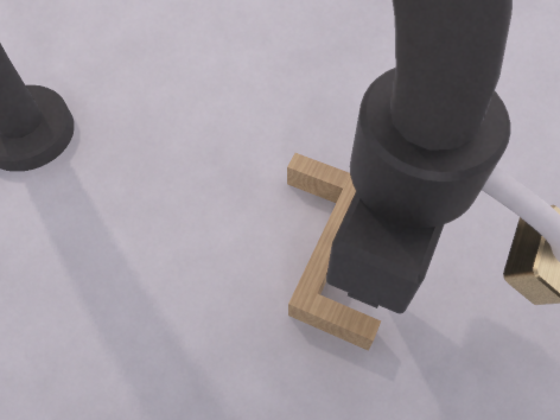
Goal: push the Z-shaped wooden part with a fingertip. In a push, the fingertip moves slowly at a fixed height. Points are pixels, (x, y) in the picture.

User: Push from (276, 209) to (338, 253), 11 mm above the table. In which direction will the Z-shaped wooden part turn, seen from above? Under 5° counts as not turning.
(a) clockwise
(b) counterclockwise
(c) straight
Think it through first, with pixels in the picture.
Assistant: In the picture, it goes mostly right.
The center of mass is at (329, 245).
The push's line passes through the center of mass.
Pushing right, through the center of mass, slides it with almost no turn.
Answer: c
